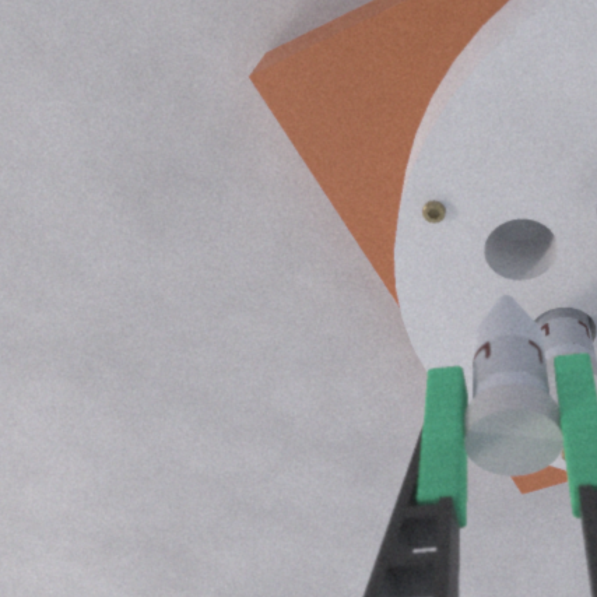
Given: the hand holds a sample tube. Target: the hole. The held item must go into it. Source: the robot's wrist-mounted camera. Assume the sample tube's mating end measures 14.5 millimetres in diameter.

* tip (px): [505, 301]
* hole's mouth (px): [520, 250]
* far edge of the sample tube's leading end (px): [506, 307]
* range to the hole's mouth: 17.2 cm
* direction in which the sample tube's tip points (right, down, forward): [0.00, -0.59, 0.81]
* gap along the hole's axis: 17 mm
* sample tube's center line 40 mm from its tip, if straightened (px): [513, 438]
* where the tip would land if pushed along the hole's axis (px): [503, 258]
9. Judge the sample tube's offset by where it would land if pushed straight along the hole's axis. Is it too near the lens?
No
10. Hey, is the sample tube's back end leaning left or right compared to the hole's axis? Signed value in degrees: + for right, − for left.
0
